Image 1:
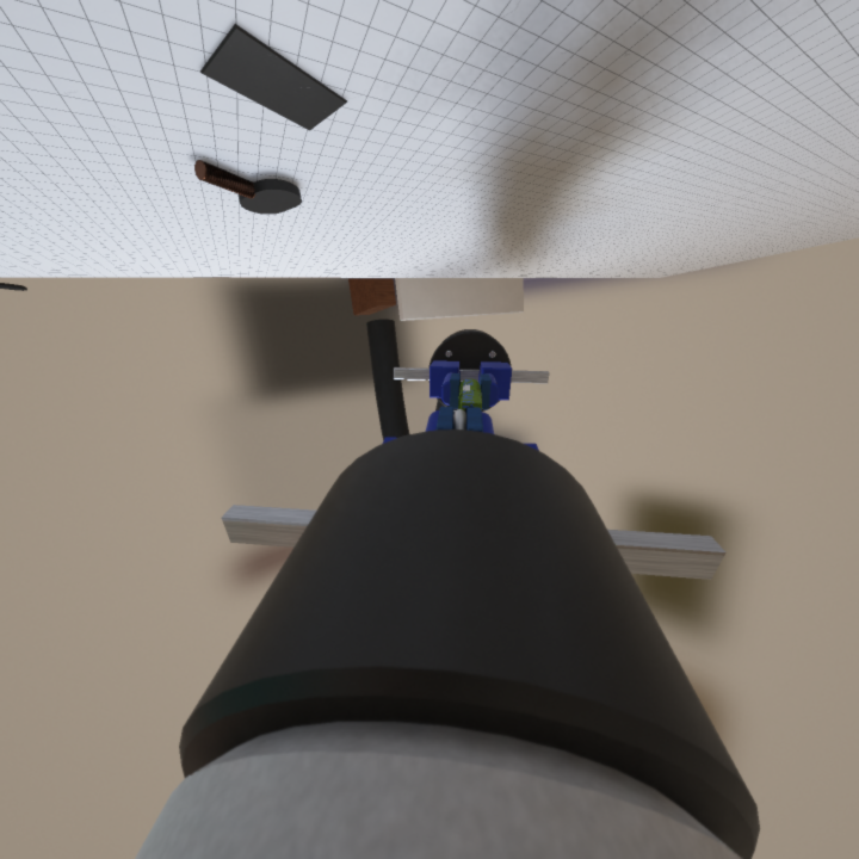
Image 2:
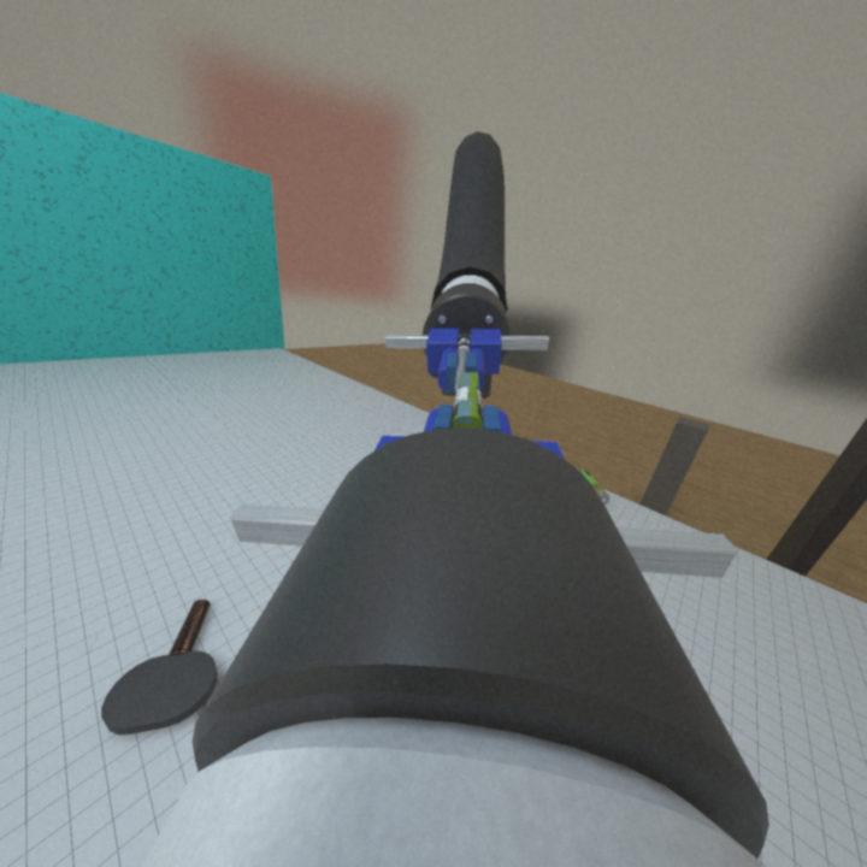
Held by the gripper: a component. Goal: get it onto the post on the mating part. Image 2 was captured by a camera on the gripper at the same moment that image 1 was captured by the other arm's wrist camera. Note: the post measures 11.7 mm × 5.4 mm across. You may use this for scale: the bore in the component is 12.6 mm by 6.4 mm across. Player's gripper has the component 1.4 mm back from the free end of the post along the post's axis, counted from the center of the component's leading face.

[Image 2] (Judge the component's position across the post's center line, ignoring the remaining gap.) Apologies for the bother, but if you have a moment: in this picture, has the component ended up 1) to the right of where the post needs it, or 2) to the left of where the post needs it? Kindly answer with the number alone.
1

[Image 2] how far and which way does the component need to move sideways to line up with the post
4.9 mm left

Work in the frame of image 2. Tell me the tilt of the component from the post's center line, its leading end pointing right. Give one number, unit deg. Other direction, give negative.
0

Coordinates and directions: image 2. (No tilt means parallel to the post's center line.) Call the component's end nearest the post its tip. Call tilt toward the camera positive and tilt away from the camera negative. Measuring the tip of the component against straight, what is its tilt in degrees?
-7°

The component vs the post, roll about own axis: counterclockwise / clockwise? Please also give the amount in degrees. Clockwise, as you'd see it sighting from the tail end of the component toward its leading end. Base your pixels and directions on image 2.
0°
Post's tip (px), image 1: [459, 421]
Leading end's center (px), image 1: [470, 419]
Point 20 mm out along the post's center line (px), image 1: [460, 404]
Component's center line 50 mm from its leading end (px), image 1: [469, 394]
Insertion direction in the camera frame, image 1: [-0.10, 0.44, -0.89]
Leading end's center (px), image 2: [468, 386]
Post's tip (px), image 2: [460, 384]
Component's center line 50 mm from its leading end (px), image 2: [467, 425]
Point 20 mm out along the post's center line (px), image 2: [458, 401]
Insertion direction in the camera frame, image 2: [0.12, -0.56, 0.82]
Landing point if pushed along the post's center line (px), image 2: [468, 385]
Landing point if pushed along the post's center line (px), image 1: [470, 420]
